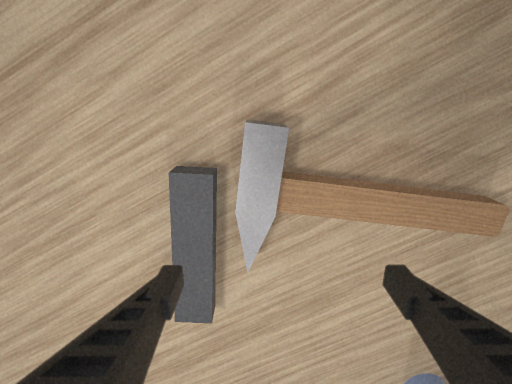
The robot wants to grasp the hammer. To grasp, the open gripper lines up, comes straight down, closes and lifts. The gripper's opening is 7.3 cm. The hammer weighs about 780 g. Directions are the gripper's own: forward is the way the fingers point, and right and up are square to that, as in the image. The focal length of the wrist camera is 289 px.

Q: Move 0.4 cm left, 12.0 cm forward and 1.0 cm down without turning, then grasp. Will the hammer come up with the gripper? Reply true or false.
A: true
